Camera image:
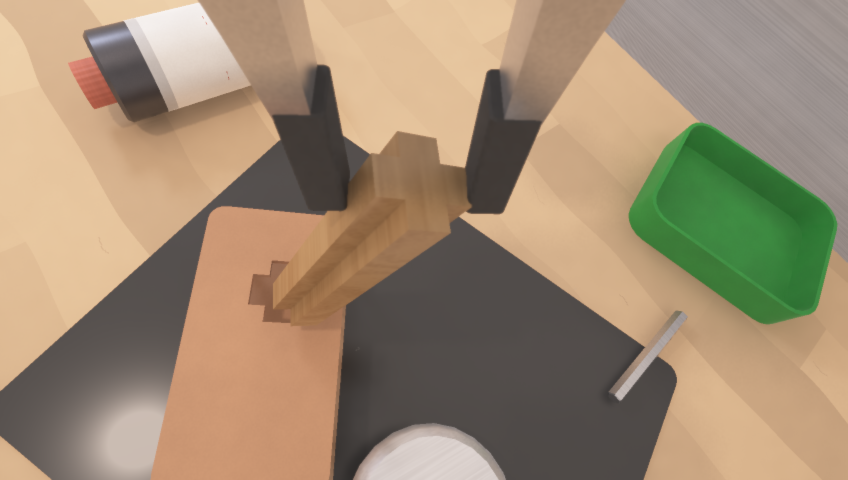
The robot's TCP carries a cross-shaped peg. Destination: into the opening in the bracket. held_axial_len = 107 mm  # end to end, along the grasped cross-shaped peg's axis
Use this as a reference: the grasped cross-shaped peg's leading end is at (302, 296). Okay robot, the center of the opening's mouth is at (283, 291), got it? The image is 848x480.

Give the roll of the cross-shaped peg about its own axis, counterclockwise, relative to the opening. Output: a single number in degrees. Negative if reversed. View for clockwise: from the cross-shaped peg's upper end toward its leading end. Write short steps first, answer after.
Across its leading end, its midline runs from (302, 268) to (303, 325)
Matched to the opening, that would run from (306, 269) to (299, 325)
So it's rolled about 8° counterclockwise
Final answer: 8

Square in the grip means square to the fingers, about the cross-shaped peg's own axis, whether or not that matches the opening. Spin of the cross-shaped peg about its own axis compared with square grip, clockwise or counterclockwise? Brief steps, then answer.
Across its leading end, its midline runs from (302, 268) to (303, 325)
Square in the fingers, that would run from (305, 269) to (299, 325)
So it's rolled about 8° counterclockwise
Final answer: Counterclockwise

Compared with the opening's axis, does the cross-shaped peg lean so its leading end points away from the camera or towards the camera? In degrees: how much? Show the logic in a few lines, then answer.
Leading end at (302, 296)
50 mm back along its center line: (341, 259)
If it were straight, that would be at (298, 252)
The difference has a component of 11.8 px towards the camera
At about 2.88 px/mm, that's 11.8 / 2.88 = 4.1 mm
Its upper end leans asin(4.1 / 50) = 5° that way, so its leading end points away from the camera
Final answer: Away, 5°

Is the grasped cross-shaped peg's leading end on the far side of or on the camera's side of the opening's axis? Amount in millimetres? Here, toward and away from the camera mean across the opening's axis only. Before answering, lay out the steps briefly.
Leading end at (302, 296), opening at (283, 291)
Gap along the axis ≈ 8.2 mm
Pushed straight in, it lands at (303, 301)
Its miss has a component of 14.2 px towards the camera
Scale that way ≈ 2.21 px/mm
Offset = 14.2 / 2.21 = 6.4 mm
Final answer: Camera's side, 6.4 mm

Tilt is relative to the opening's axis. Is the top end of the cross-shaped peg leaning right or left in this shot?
Right.

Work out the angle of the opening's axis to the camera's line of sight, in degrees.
17°

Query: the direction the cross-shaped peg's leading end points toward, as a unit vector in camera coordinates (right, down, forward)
[-0.45, 0.36, 0.82]
